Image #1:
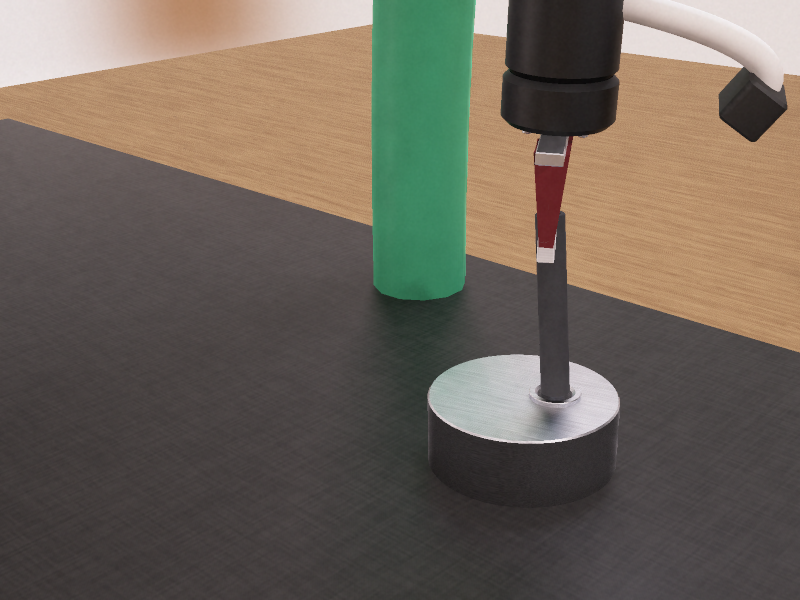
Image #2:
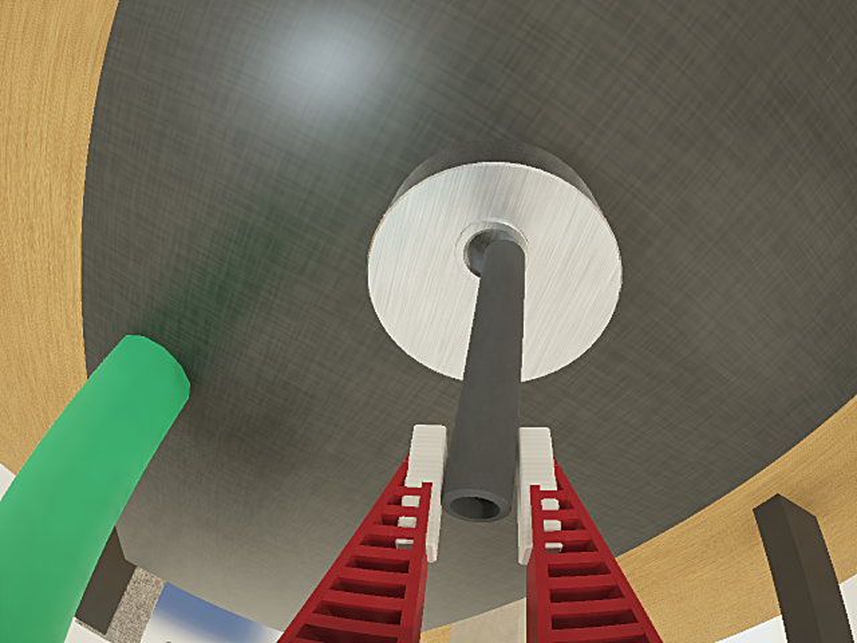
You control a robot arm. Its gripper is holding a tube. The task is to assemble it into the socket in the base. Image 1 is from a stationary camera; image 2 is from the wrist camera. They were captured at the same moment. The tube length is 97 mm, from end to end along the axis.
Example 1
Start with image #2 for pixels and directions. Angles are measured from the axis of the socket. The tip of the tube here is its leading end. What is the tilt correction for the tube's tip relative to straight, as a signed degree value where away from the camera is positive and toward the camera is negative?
+4°

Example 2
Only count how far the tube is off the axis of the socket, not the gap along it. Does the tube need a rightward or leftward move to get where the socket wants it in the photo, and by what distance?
Leftward, 4.5 mm

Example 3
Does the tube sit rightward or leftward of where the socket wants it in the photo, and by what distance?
Rightward, 4.5 mm

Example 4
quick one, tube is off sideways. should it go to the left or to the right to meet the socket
to the left

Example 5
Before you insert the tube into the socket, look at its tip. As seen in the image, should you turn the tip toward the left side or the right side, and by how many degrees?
The left side, 4 degrees

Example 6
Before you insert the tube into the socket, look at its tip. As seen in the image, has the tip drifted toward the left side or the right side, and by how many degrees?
The right side, 4 degrees

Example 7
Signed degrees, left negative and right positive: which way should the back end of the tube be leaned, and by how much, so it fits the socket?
+4°
